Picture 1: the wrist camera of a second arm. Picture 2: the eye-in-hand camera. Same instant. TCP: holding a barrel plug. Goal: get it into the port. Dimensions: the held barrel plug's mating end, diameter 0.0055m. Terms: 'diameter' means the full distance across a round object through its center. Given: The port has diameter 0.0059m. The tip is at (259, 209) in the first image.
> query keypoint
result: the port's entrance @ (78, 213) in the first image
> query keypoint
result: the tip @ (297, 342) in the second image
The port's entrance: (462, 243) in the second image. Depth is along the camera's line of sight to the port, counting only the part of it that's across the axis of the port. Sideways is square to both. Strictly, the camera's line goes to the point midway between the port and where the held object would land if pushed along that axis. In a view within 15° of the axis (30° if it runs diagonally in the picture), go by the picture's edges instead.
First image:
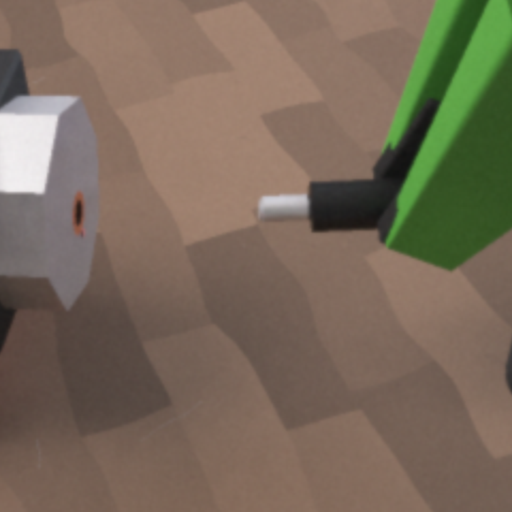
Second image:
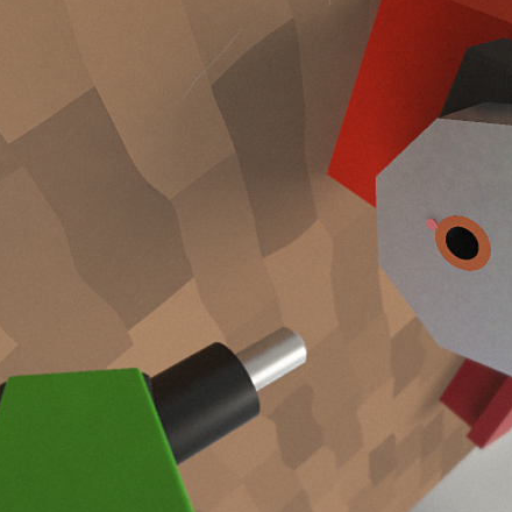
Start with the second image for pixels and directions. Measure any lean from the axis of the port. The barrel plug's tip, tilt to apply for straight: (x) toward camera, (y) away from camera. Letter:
y

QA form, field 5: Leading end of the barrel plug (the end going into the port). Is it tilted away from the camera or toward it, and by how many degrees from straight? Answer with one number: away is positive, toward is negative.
-10°

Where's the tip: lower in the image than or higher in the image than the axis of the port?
Lower

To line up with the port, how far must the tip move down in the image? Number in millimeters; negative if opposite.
-1.9

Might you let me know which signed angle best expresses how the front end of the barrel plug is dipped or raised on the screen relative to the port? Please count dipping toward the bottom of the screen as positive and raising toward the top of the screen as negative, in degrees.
-3°

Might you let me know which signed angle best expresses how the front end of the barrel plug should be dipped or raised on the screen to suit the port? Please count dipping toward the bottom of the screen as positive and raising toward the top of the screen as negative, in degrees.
+3°

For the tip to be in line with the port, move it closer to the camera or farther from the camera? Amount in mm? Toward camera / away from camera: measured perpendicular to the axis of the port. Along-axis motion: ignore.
Closer, 1.5 mm
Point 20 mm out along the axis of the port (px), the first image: (168, 216)
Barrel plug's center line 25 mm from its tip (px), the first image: (377, 204)
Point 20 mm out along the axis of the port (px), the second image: (385, 281)
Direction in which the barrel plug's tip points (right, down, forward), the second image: [0.87, -0.36, 0.34]
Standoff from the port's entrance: 39.3 mm
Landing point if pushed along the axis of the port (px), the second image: (462, 256)
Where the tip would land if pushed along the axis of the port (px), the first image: (80, 202)
